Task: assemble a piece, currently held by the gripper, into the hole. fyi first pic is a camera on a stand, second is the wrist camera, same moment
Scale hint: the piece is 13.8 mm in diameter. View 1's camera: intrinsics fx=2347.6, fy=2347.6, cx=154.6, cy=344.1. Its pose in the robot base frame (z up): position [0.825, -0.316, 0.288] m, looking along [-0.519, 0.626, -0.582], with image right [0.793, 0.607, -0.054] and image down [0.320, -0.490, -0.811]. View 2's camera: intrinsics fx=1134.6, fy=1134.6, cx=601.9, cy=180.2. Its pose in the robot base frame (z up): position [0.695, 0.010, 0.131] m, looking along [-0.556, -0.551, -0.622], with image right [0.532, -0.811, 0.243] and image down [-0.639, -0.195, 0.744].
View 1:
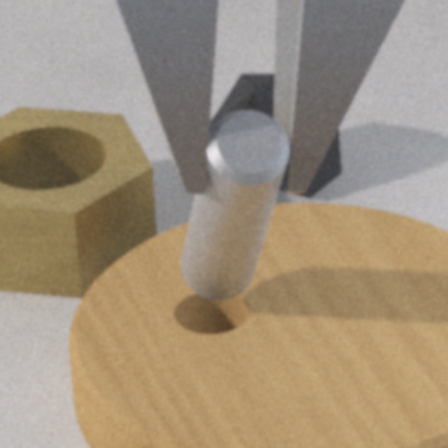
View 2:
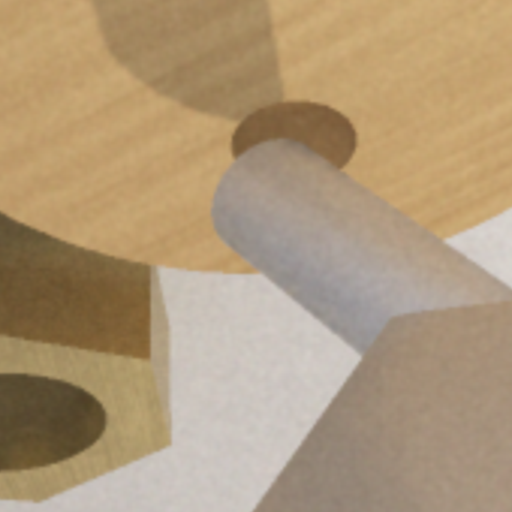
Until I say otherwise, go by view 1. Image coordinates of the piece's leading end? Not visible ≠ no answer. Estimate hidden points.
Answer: [216, 269]
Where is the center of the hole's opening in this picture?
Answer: [212, 312]
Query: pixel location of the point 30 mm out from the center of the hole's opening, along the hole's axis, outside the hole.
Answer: [205, 174]
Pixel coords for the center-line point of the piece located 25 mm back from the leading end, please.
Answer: [231, 214]
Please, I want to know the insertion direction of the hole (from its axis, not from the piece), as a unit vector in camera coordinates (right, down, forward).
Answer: [0.05, 0.81, 0.58]
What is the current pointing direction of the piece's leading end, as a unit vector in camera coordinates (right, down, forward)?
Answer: [-0.08, 0.36, 0.93]
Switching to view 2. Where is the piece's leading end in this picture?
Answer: [260, 190]
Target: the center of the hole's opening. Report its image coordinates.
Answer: [294, 144]
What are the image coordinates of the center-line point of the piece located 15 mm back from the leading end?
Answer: [340, 250]
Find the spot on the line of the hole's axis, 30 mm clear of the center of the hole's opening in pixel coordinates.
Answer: [317, 362]
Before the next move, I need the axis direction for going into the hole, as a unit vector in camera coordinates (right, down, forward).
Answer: [-0.24, -0.74, 0.62]
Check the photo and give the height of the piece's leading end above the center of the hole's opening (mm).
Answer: 7 mm
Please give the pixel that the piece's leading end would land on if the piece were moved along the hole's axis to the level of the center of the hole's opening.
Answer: [257, 145]
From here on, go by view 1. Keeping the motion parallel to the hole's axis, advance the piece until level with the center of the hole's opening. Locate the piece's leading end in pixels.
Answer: [218, 299]
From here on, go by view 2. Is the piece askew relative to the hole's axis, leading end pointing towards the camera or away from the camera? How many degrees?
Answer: Away, 16.2 degrees
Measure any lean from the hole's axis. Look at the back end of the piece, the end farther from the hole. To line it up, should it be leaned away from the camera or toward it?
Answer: Away
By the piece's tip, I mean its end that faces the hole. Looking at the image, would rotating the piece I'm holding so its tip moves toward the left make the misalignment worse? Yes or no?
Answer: Yes
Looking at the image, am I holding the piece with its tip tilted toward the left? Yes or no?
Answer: Yes
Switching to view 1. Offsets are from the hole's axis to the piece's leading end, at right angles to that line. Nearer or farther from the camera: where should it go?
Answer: nearer
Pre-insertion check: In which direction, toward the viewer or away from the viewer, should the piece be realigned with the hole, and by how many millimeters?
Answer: Toward the viewer, 4 mm
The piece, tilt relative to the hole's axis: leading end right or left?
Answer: Left
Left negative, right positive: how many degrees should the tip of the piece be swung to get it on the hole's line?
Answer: 6.7°
